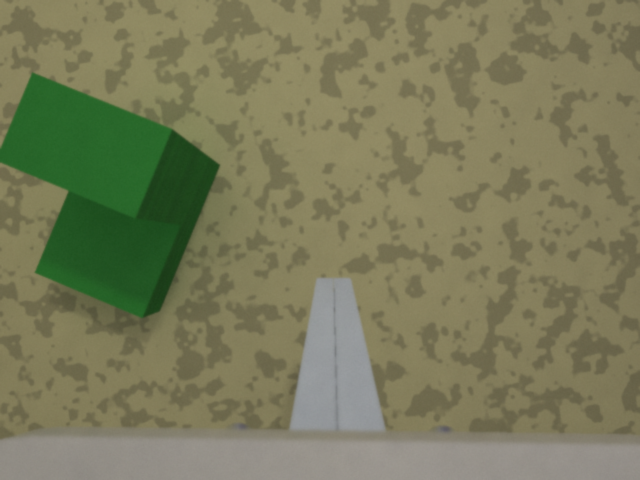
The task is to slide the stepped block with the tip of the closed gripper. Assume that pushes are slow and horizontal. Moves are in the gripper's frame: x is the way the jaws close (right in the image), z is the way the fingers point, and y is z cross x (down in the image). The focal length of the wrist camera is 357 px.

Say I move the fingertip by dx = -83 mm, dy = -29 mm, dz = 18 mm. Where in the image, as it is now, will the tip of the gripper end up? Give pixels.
(107, 189)

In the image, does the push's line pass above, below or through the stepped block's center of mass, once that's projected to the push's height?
Through it

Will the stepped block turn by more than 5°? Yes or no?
No
